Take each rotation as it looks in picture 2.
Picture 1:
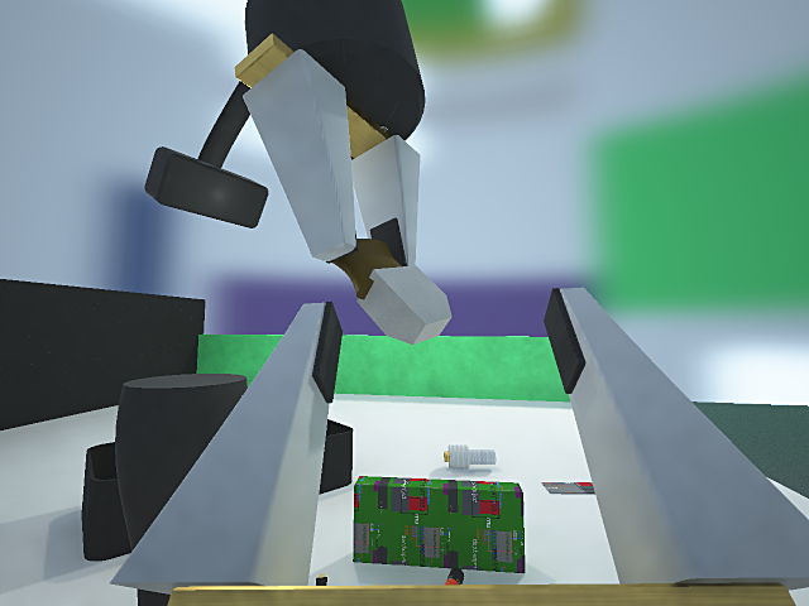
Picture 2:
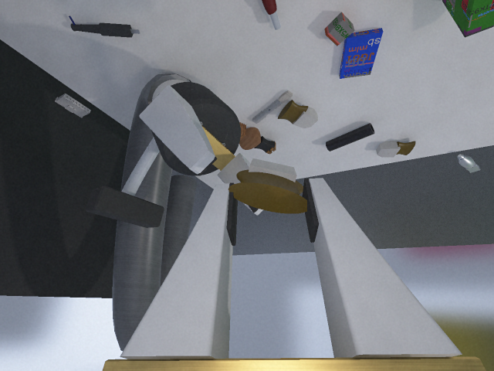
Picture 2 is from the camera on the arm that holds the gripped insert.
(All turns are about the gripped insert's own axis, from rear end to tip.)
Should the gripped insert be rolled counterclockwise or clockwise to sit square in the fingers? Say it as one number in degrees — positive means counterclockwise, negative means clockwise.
16
